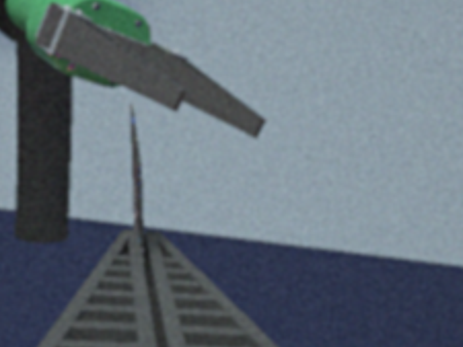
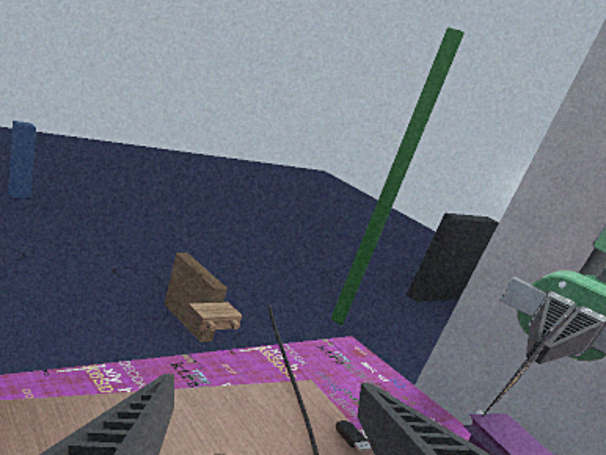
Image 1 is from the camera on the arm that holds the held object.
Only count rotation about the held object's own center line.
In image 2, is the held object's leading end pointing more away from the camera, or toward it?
Toward
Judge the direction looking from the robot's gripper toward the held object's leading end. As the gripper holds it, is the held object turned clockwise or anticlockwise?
Anticlockwise
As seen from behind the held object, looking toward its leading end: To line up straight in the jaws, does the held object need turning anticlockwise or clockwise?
Clockwise
